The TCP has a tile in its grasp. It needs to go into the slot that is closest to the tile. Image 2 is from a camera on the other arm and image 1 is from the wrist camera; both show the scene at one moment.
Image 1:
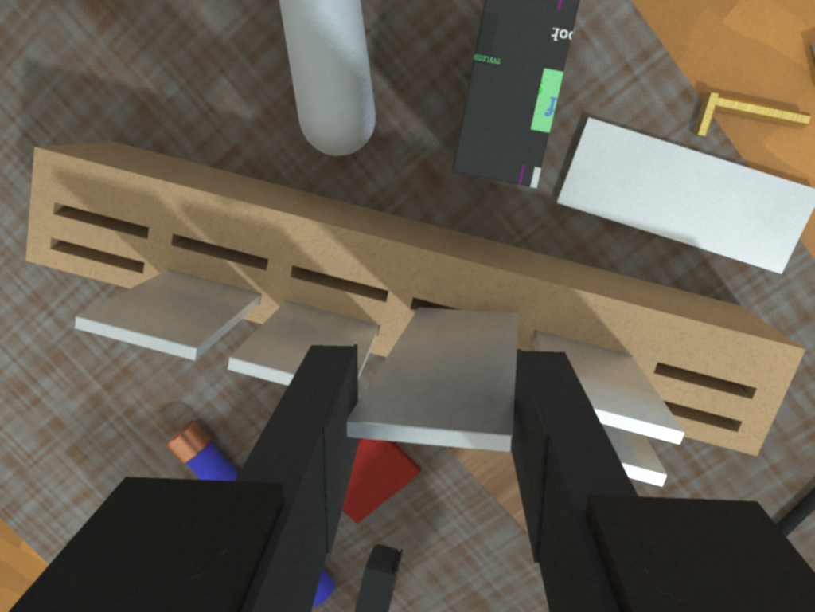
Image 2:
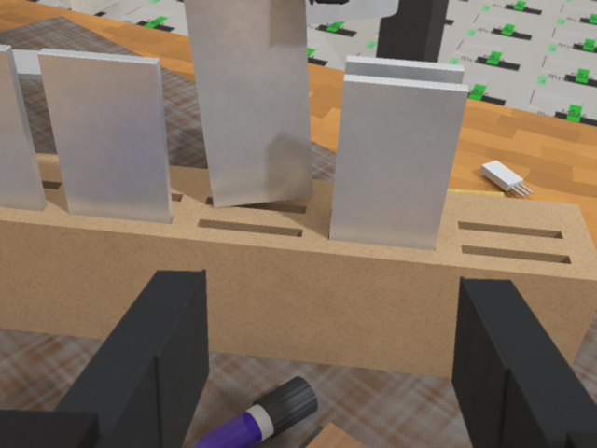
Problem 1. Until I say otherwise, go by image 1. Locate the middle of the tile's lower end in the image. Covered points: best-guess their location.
[467, 315]
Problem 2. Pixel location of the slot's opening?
[460, 315]
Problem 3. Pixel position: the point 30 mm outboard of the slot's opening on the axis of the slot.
[458, 351]
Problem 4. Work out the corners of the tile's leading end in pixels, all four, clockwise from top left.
[418, 307], [518, 313], [518, 323], [418, 317]
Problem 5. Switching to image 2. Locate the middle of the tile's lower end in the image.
[263, 199]
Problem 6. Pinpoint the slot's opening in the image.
[256, 205]
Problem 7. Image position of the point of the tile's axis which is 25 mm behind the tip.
[256, 122]
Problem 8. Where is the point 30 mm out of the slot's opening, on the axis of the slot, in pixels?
[256, 112]
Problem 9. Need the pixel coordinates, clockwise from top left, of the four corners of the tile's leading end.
[213, 202], [311, 191], [313, 197], [214, 208]
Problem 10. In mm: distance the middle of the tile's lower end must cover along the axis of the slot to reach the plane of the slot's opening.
1 mm
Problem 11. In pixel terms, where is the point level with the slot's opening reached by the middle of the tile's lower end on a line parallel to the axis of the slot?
[263, 203]
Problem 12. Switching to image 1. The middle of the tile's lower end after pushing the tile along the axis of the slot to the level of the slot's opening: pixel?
[467, 314]
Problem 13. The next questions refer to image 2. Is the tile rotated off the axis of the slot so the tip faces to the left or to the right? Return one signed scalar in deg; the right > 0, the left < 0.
5
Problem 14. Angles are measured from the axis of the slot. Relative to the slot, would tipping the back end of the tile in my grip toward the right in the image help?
Yes
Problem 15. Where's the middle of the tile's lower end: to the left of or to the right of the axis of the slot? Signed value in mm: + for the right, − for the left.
2
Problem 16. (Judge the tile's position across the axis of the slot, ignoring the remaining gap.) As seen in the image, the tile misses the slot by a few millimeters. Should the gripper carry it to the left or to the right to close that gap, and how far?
To the left, 2 mm
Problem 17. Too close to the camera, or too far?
Too far.
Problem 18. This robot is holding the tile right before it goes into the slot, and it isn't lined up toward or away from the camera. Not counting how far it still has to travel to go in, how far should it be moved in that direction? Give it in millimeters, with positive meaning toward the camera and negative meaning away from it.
+1 mm
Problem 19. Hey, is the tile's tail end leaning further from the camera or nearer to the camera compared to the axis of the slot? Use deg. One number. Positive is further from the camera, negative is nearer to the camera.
1
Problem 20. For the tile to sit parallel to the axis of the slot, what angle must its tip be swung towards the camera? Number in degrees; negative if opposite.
-1
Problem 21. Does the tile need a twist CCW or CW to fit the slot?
It needs a 13° twist CW.
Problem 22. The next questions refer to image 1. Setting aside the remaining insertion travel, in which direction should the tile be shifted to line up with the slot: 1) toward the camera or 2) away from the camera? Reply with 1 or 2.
2
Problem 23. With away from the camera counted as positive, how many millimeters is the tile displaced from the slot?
-1 mm
